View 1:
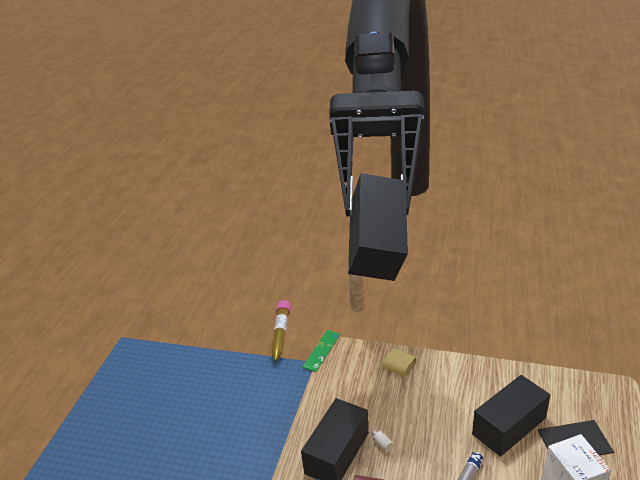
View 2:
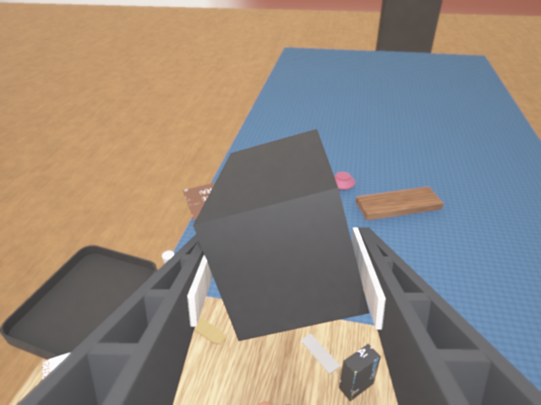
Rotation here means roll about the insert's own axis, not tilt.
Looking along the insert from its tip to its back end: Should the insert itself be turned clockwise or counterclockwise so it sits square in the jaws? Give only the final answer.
counterclockwise
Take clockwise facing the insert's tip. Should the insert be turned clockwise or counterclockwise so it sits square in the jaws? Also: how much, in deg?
counterclockwise, 16 deg
